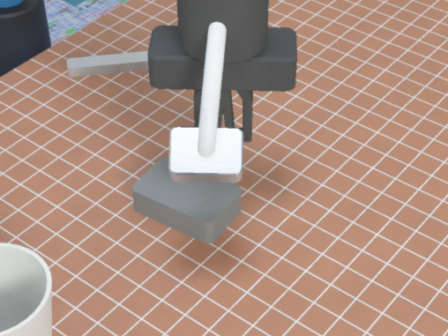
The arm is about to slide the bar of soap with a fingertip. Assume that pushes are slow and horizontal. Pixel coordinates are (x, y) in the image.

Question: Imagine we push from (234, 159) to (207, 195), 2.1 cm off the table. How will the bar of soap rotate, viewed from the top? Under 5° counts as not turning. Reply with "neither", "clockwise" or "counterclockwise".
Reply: clockwise
